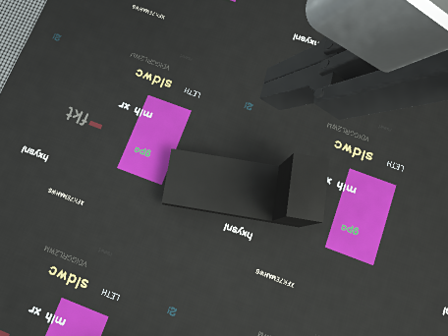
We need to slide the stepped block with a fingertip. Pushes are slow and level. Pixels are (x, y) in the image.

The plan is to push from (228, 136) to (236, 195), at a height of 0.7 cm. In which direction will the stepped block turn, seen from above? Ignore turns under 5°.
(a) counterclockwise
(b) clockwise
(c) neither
a
